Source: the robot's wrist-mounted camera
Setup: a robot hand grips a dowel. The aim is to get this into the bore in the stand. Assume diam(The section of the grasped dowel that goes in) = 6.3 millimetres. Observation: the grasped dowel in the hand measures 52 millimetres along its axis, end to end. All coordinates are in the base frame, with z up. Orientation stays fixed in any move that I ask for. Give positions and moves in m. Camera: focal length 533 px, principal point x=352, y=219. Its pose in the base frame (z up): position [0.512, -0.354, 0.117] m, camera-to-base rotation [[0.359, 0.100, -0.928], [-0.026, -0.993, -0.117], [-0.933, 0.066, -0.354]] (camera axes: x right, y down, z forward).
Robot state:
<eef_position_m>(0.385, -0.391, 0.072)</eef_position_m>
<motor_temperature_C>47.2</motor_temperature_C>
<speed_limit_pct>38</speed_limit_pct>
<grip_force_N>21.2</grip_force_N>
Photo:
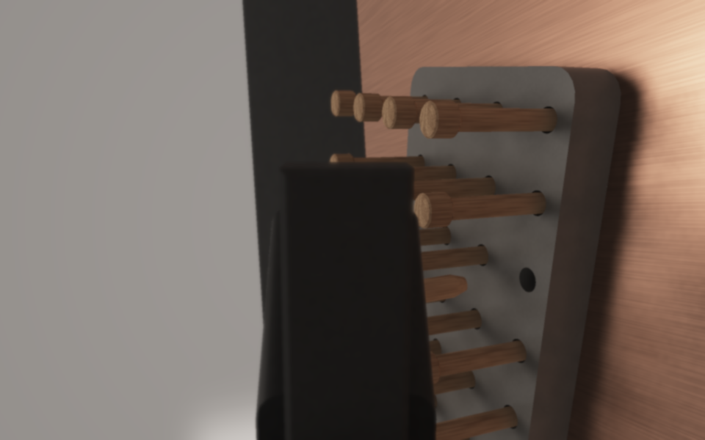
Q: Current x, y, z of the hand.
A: (0.385, -0.391, 0.072)
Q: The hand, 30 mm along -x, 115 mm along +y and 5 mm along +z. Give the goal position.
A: (0.355, -0.276, 0.077)
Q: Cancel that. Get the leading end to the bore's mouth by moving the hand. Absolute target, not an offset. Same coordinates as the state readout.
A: (0.377, -0.395, 0.045)
